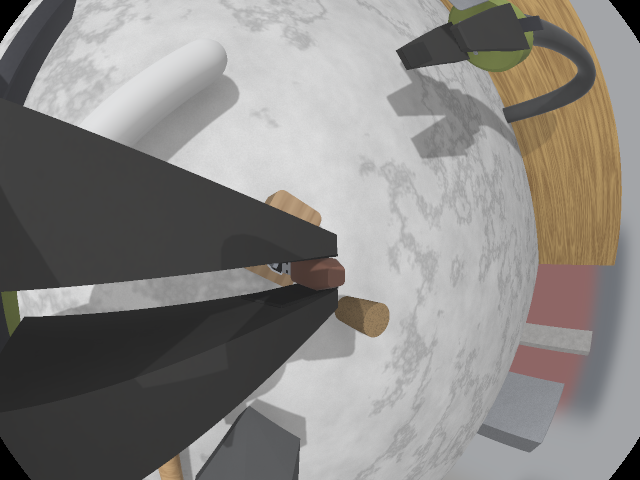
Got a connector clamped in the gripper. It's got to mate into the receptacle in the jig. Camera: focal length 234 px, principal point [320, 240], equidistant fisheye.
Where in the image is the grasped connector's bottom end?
[289, 265]
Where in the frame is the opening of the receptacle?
[277, 261]
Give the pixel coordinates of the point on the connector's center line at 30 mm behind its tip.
[328, 274]
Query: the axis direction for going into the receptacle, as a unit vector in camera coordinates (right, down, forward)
[-0.50, 0.01, 0.86]
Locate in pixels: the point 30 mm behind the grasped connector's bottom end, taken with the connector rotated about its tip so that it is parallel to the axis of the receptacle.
[325, 273]
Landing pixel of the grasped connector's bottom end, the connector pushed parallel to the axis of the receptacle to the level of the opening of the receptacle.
[279, 263]
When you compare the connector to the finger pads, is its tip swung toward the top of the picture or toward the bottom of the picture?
up
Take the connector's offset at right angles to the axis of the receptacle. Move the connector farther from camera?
No
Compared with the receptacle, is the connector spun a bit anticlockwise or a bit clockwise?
anticlockwise
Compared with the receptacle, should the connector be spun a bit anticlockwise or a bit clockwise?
clockwise
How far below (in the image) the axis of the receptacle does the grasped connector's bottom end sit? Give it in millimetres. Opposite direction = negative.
0
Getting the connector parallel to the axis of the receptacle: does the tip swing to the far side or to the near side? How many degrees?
far side, 2 degrees
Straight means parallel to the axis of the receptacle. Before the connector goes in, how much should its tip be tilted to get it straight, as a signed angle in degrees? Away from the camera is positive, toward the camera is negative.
+2°
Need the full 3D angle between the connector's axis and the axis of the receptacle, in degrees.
2 degrees
